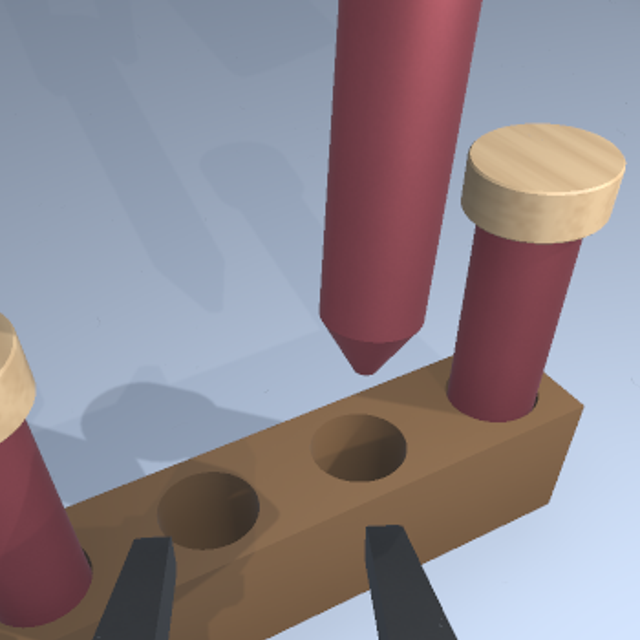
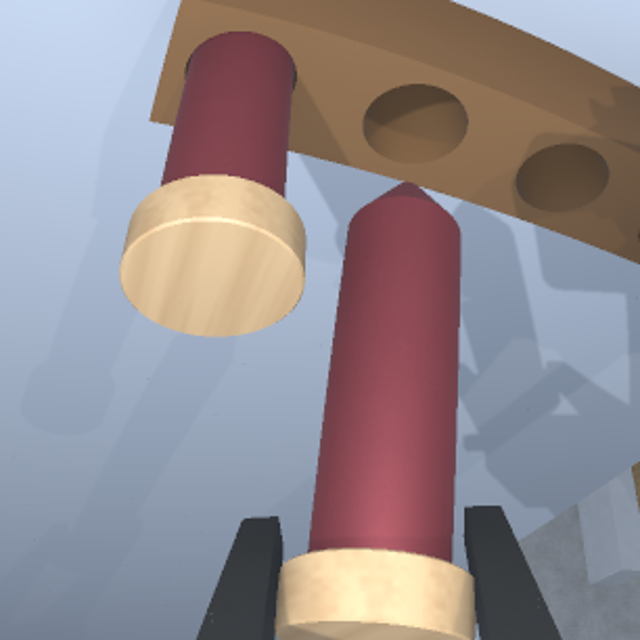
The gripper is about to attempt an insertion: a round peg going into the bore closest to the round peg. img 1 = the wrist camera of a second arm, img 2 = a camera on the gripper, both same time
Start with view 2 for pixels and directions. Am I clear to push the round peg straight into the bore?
Not yet. Tilt the round peg's rear end 7° to the right, pivoting on its tip. Shift the round peg 0.004 m to the right and 0.001 m nearer to the camera. Then slide it straight in.

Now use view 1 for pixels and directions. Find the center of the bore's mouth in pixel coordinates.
(358, 446)

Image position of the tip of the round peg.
(365, 368)

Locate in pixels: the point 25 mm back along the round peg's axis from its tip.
(375, 281)

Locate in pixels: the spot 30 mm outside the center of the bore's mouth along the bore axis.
(362, 364)

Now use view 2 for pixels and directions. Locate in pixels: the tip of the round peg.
(407, 191)

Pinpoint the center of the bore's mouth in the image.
(415, 125)

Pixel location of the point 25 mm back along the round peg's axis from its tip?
(402, 263)

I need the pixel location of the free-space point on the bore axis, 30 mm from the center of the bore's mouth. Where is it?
(423, 198)

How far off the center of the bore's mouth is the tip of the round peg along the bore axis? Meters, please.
0.026 m

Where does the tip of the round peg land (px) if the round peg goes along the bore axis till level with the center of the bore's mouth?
(402, 129)

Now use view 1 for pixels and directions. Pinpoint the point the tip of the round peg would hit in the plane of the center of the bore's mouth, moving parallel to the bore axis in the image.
(361, 437)

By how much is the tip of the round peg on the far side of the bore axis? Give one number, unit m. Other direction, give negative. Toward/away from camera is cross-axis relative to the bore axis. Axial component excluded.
0.004

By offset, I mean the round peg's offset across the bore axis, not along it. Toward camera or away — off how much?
4 mm away from the camera.
